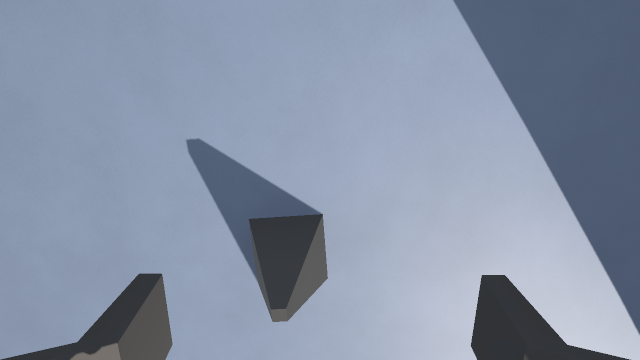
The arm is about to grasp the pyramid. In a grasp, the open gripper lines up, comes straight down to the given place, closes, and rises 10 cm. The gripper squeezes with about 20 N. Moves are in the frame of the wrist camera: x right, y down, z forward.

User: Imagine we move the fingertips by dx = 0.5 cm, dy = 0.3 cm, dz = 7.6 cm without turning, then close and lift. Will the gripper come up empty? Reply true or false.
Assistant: false

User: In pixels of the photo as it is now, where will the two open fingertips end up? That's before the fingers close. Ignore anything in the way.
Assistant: [244, 262] and [421, 263]

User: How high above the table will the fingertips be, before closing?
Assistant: 3.0 cm

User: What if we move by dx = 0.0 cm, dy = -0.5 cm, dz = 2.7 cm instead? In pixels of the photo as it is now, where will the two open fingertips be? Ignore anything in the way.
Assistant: [198, 266] and [442, 267]
